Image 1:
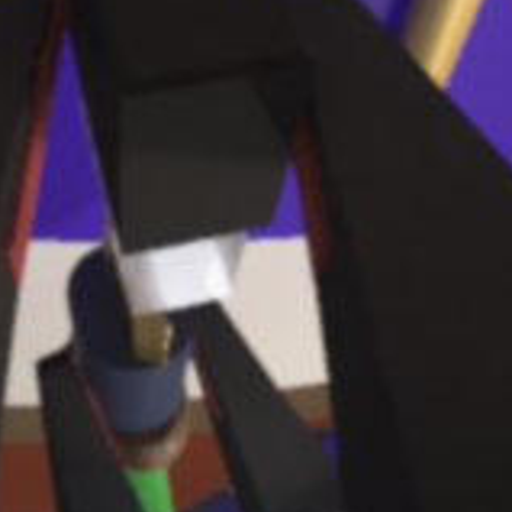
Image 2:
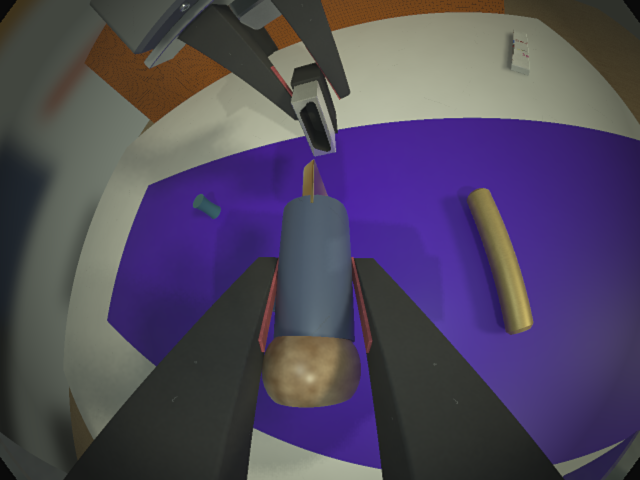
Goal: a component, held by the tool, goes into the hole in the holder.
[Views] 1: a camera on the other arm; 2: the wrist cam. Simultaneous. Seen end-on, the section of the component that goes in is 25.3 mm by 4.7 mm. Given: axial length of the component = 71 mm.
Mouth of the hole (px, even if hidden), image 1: (147, 190)
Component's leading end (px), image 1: (131, 260)
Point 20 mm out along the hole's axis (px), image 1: (143, 265)
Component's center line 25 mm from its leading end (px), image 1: (130, 322)
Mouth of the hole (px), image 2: (315, 129)
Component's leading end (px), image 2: (317, 183)
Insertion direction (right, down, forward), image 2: [0.00, -0.88, 0.48]
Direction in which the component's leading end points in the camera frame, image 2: [0.00, -0.88, 0.48]
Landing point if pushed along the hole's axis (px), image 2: (317, 138)
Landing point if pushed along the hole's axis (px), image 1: (134, 156)
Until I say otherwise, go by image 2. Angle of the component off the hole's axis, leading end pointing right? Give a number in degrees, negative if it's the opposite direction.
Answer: 0
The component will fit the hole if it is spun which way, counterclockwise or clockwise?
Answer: counterclockwise
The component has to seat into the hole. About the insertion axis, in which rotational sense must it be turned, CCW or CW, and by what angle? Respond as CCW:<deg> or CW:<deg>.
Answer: CCW:2
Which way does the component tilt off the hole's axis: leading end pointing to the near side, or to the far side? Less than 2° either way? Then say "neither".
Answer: neither
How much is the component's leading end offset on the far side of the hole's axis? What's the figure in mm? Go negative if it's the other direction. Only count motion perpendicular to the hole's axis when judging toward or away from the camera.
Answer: 5.1
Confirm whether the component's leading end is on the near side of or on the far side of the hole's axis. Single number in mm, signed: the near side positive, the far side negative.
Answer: -5.1
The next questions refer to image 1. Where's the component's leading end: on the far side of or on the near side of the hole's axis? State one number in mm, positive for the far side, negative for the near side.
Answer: 4.9
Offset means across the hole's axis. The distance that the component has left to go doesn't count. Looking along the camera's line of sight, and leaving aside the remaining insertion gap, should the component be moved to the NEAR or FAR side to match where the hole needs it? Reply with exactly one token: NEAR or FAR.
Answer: NEAR
